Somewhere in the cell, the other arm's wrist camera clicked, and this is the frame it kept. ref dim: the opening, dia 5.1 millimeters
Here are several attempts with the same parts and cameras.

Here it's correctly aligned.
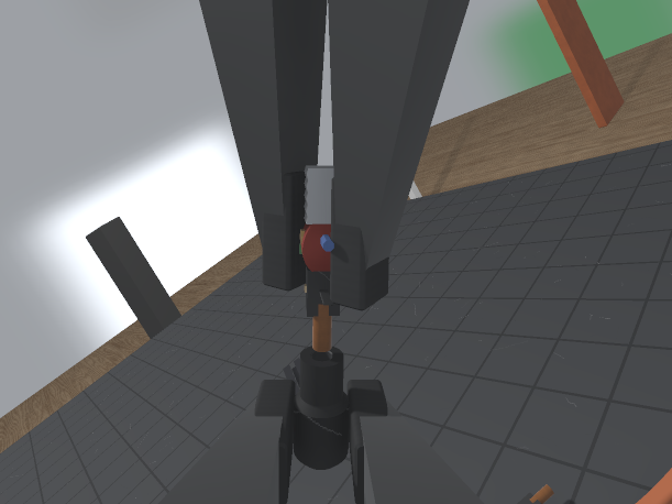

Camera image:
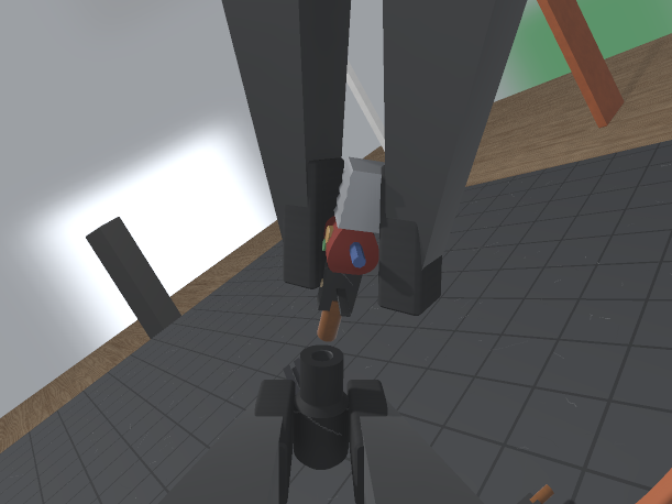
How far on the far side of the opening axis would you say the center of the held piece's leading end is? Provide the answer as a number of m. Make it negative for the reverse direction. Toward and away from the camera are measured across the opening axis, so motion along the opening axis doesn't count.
-0.0026
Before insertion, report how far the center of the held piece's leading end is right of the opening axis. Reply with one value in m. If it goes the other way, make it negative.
+0.0011
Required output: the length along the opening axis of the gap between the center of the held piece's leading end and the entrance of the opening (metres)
0.0065 m

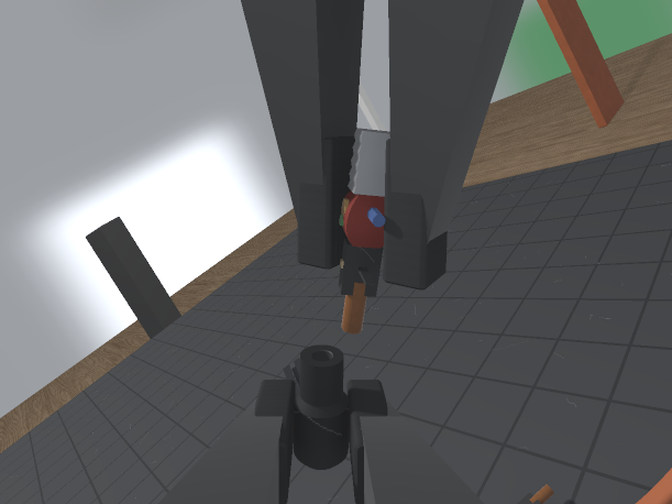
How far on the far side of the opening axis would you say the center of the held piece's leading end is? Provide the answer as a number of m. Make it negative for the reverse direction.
-0.0083
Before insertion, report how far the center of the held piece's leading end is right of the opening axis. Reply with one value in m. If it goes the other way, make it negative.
+0.0068
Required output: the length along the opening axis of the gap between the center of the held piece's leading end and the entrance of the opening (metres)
0.0108 m

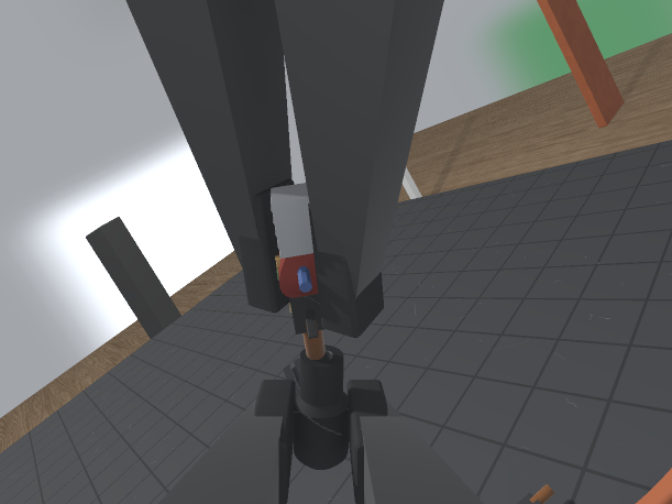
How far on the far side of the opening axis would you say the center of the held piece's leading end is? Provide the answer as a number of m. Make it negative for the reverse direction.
-0.0005
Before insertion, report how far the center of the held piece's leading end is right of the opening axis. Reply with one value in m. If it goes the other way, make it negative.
-0.0015
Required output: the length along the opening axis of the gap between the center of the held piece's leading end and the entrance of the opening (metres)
0.0009 m

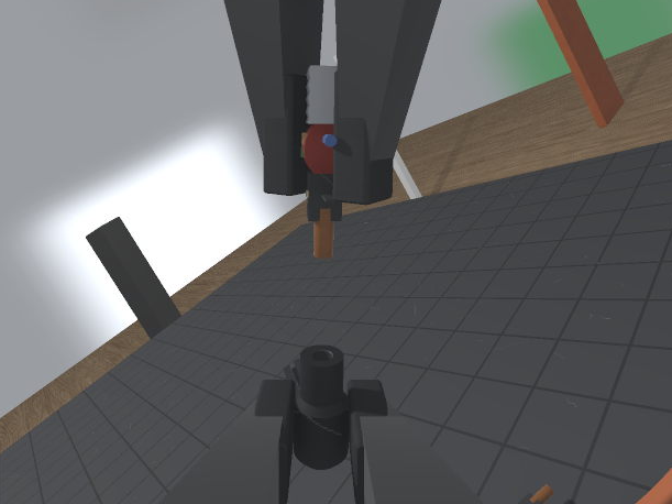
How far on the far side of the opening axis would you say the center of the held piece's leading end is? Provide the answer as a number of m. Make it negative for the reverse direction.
+0.0001
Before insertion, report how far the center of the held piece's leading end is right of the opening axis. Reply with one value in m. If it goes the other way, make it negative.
+0.0001
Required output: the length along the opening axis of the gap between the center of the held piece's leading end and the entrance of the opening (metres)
0.0248 m

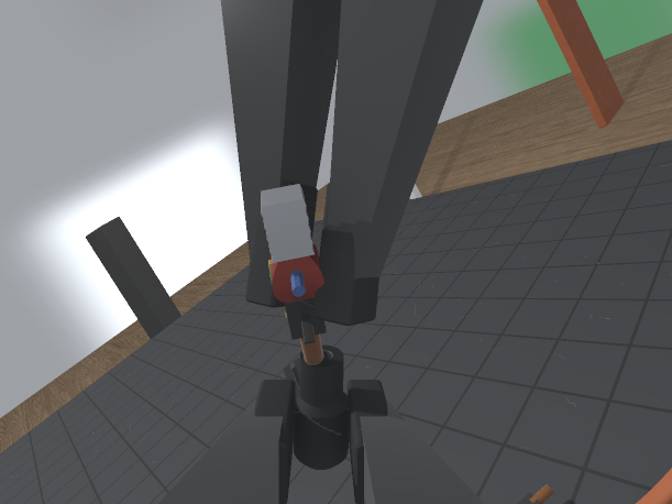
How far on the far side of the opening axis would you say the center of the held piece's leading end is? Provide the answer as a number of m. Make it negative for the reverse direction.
-0.0029
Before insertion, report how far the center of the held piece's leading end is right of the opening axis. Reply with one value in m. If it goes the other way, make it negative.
-0.0019
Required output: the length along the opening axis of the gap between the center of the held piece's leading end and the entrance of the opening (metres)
0.0010 m

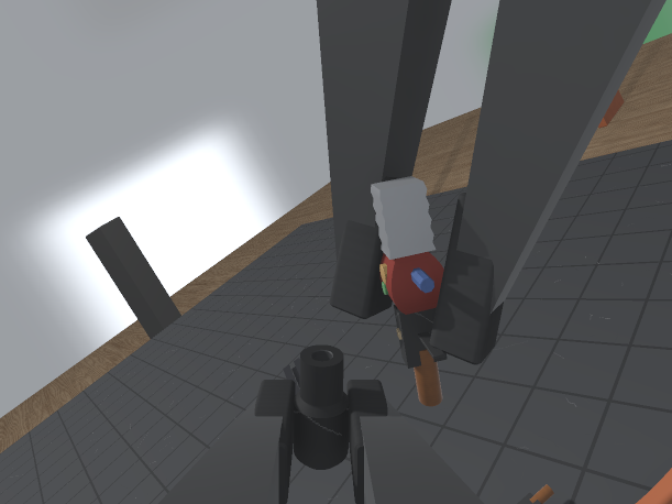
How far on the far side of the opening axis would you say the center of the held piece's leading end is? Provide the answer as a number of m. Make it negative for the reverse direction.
-0.0176
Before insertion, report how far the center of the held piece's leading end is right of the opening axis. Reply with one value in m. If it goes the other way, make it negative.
+0.0238
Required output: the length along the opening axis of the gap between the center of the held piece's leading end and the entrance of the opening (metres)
0.0020 m
